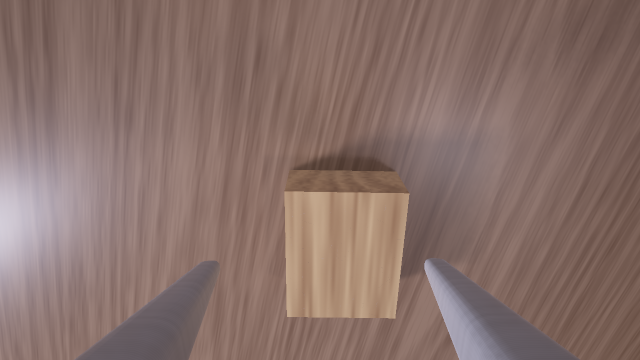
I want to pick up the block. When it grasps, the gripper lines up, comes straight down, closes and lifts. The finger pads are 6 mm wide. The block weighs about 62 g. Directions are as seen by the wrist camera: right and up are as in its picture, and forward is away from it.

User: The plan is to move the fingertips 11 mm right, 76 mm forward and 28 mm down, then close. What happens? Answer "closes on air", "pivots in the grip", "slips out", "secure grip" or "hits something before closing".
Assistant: secure grip

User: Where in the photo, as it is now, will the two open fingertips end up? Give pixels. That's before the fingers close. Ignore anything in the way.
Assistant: [282, 284] and [403, 283]

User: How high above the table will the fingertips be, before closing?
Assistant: 15 mm
